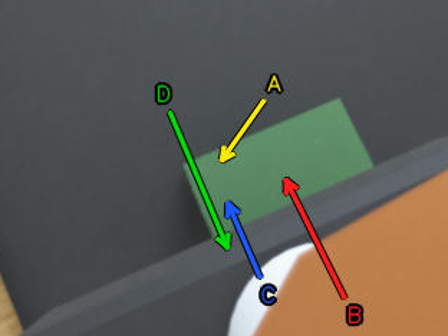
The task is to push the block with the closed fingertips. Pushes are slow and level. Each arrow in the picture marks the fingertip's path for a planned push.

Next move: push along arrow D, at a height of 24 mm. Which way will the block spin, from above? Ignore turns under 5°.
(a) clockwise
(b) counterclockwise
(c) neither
b
